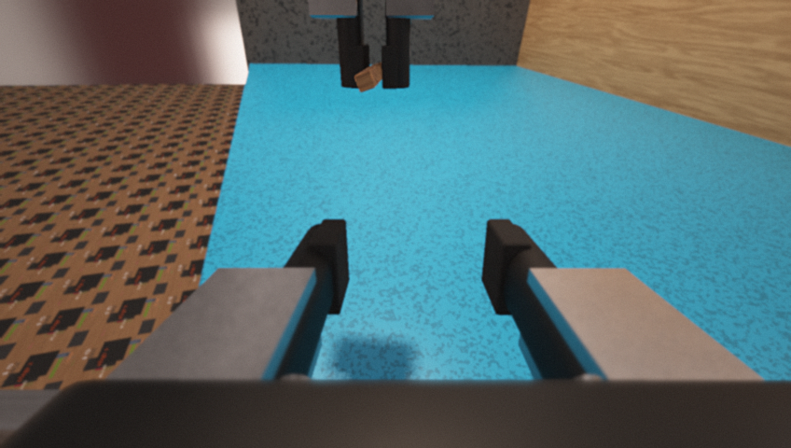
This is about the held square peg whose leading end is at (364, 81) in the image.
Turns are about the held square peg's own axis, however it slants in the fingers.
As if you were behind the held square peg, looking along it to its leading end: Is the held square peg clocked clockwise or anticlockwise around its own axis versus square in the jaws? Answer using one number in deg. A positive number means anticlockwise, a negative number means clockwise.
-18.9

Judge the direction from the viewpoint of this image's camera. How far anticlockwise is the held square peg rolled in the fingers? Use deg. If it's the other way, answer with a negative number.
+18.9

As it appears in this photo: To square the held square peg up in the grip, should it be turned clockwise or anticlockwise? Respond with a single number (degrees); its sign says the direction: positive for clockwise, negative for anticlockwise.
+18.9

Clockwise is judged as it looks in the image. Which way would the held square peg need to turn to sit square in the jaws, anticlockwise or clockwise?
clockwise

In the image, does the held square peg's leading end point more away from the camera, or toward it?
toward
